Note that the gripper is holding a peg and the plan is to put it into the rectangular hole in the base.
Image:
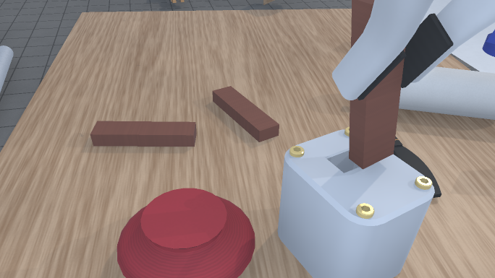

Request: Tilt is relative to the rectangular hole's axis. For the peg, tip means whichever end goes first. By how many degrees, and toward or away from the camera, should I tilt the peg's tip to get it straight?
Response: 4.4 degrees, toward the camera.

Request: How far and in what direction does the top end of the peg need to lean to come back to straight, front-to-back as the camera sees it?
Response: 4.4° away from the camera

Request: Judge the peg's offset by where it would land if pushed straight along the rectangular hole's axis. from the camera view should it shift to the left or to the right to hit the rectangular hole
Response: to the left

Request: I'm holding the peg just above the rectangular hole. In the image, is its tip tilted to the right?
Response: Yes

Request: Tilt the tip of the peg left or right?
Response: Left
